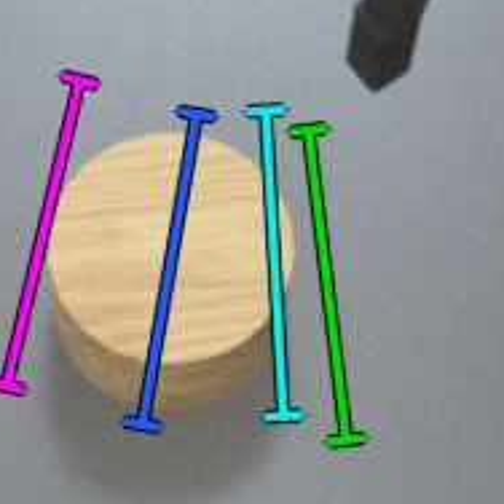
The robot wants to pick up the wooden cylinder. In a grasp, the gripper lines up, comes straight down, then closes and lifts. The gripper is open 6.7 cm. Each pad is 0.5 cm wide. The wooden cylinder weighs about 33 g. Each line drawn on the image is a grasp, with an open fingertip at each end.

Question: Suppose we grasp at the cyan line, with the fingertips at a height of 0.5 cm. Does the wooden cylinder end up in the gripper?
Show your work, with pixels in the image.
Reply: Open fingertips: (265, 110) and (283, 416)
Way in: clear.
The fingers overlap it by 2.6 cm from their tips.
They only catch its edge, so the first finger pushes it aside.
Answer: No.
